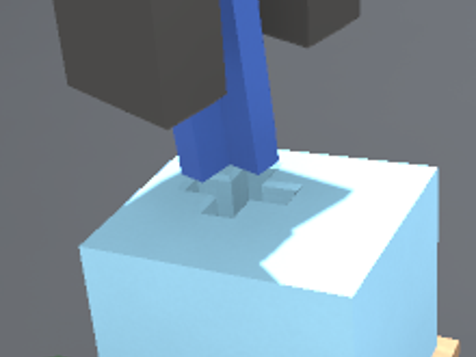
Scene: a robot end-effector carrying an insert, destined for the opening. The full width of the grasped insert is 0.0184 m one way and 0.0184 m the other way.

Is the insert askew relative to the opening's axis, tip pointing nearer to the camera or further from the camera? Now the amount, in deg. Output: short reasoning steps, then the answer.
If it were straight, the insert would be seen about 64° from end-on
It's seen about 59° from end-on
Its upper end leans 64 - 59 = 5° nearer to the camera, so its tip points further from the camera
So: Further, 5 degrees
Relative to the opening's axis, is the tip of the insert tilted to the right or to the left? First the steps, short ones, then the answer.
Tip at [229, 153]
10 mm back along its center line: [221, 103]
If it were straight, that would be at [224, 101]
The difference has a component of 3.4 px to the left
At about 5.97 px/mm, that's 3.4 / 5.97 = 0.6 mm
Its upper end leans asin(0.6 / 10) = 3° that way, so its tip points to the right
So: Right
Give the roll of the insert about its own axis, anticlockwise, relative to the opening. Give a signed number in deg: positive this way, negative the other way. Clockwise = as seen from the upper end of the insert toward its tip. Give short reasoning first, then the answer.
Across its tip, its midline runs from [191, 178] to [265, 130]
Matched to the opening, that would run from [206, 182] to [250, 127]
So it's rolled about 19° clockwise
So: -19
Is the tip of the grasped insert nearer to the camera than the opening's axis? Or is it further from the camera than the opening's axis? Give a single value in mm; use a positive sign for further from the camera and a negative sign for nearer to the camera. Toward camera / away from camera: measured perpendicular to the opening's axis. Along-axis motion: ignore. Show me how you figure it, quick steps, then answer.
Tip at [229, 153], opening at [238, 187]
Gap along the axis ≈ 5.0 mm
Pushed straight in, it lands at [231, 179]
Its miss has a component of 8.5 px further from the camera
Scale that way ≈ 2.6 px/mm
Offset = 8.5 / 2.6 = 3.3 mm
So: 3.3
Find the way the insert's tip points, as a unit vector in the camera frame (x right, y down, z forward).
[0.23, 0.82, 0.52]
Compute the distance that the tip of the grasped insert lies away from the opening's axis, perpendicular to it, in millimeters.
3.4 mm
